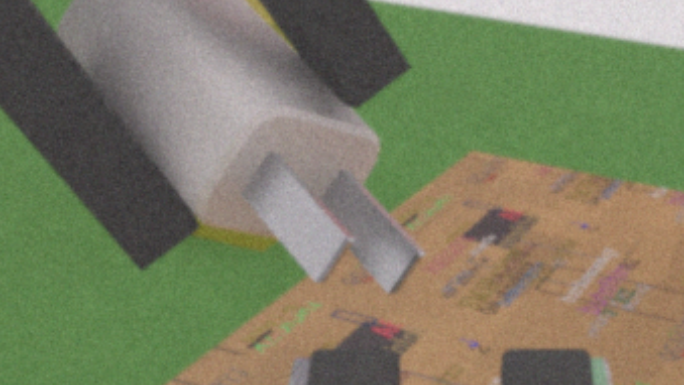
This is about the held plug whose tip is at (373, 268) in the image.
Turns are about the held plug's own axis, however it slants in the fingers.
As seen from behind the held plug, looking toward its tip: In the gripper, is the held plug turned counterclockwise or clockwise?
Clockwise

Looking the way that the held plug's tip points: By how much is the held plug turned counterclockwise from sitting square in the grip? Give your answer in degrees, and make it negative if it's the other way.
-28
